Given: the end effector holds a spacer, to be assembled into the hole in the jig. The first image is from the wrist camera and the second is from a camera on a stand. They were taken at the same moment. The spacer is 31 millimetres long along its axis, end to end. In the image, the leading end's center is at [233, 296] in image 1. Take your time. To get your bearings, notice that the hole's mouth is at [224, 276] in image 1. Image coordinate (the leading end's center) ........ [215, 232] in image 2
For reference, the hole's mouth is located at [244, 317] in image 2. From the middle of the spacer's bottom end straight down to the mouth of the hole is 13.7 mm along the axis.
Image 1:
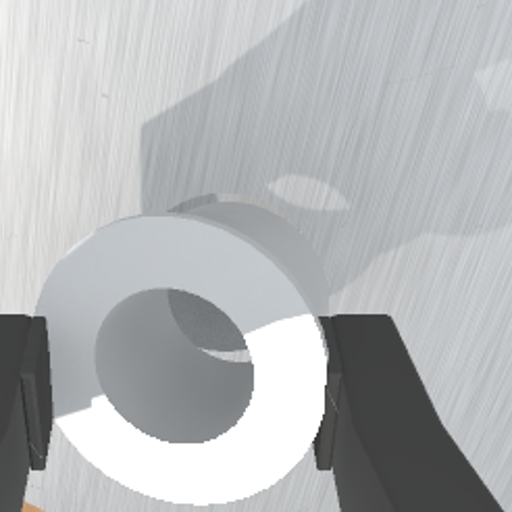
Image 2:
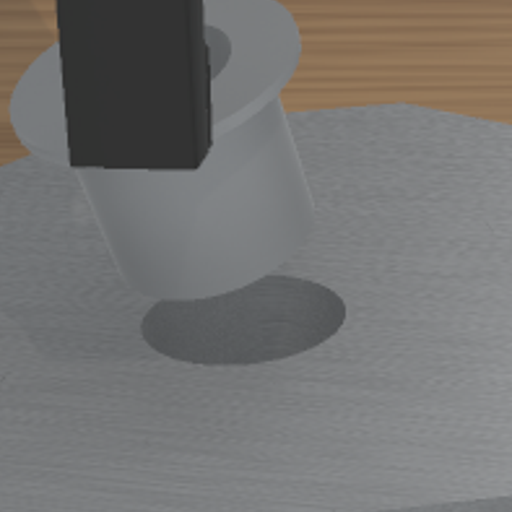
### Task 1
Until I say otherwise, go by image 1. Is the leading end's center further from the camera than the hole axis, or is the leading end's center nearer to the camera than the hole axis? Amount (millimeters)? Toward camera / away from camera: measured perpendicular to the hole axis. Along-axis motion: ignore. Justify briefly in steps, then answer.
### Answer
Image 1: leading end at [233, 296], hole at [224, 276]
Image 2: leading end at [215, 232], hole at [244, 317]
Let g be the gap along the axis, d the offset away from image 1's camera, and s the offset to the right in image 1
s ≈ 1.8 mm
In image 1 it looks 3.2 mm out along the axis: 0.48 g + 0.88 d - 0.01 s = 3.2
In image 2 it looks 13.5 mm out along the axis: 0.9 g - 0.1 d + 0.42 s = 13.5
Solving: g = 13.7 mm, d = -3.8 mm
Answer: 3.8 mm nearer
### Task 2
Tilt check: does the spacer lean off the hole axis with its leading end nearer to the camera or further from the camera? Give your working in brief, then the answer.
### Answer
Leading end at [233, 296]
30 mm back along its center line: [174, 367]
If it were straight, that would be at [229, 403]
The difference has a component of 27.8 px nearer to the camera
At about 5.94 px/mm, that's 27.8 / 5.94 = 4.7 mm
Its back end leans asin(4.7 / 30) = 9° that way, so its leading end points further from the camera
Answer: further
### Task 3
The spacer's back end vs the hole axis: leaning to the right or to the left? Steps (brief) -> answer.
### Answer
Leading end at [233, 296]
30 mm back along its center line: [174, 367]
If it were straight, that would be at [229, 403]
The difference has a component of 56.7 px to the left
At about 7.24 px/mm, that's 56.7 / 7.24 = 7.8 mm
Its back end leans asin(7.8 / 30) = 15° that way, so its leading end points to the right
Answer: left
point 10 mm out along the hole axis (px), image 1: [222, 304]
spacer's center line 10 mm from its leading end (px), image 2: [196, 180]
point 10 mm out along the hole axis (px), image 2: [238, 259]
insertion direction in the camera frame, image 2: [0.03, 0.93, 0.37]
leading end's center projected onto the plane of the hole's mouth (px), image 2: [222, 312]
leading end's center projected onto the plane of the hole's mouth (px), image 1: [235, 258]
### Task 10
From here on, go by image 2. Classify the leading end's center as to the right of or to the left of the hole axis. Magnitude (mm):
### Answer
3.2 mm left
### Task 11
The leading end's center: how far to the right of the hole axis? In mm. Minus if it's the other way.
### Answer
-3.2
